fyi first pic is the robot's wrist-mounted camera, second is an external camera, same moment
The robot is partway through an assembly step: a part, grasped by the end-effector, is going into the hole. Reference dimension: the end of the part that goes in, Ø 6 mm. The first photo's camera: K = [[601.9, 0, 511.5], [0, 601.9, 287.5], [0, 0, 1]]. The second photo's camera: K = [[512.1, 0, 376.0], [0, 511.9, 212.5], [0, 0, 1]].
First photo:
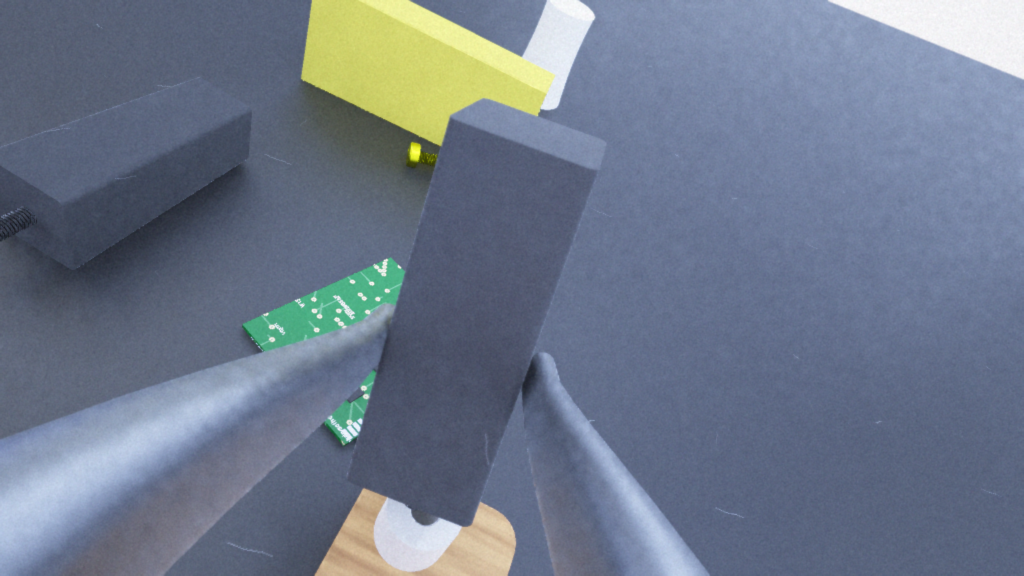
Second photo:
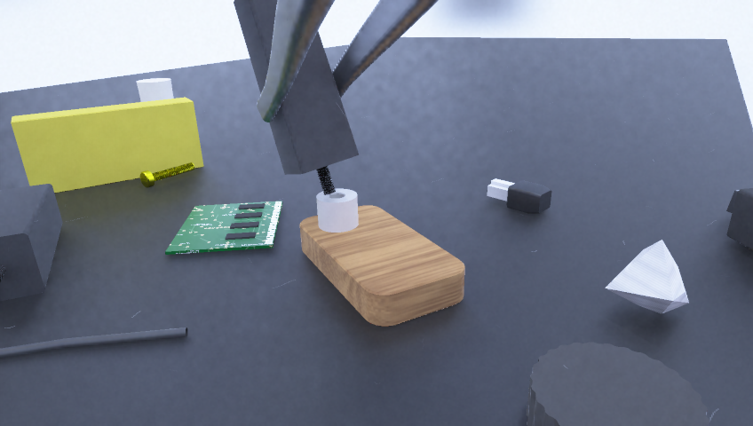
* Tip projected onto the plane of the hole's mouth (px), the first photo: (412, 504)

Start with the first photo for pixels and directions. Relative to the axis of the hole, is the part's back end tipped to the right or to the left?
Left

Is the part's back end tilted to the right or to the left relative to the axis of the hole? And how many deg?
Left, 2.9°
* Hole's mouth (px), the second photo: (336, 195)
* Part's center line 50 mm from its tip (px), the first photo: (469, 331)
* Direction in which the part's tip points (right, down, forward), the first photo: [-0.30, 0.84, 0.45]

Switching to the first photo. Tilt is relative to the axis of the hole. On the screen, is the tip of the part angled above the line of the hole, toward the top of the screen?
No

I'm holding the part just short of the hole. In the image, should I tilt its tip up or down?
Up
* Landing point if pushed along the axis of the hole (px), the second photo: (330, 197)
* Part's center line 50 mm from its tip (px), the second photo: (296, 86)
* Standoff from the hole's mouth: 1.9 mm

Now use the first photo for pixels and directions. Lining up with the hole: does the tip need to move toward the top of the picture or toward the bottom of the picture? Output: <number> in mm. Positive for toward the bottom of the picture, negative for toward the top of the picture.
0.8

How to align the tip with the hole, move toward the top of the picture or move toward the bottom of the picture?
Down
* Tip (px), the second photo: (329, 193)
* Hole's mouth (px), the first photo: (426, 509)
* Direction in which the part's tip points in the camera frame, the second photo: [0.28, 0.94, 0.20]
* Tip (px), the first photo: (414, 500)
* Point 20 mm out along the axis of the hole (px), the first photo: (450, 473)
